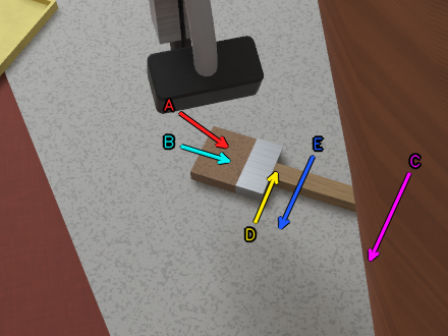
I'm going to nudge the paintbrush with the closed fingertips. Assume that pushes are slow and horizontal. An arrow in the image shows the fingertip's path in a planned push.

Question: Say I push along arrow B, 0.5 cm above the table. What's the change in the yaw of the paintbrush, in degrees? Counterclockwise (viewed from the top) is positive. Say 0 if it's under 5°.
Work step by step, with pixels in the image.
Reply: The push goes from (182, 146) to (228, 160).
In the image, it goes mostly right.
The center of mass is at (275, 174).
The push's line passes through the center of mass.
Pushing right, through the center of mass, slides it with almost no turn.
Answer: 0
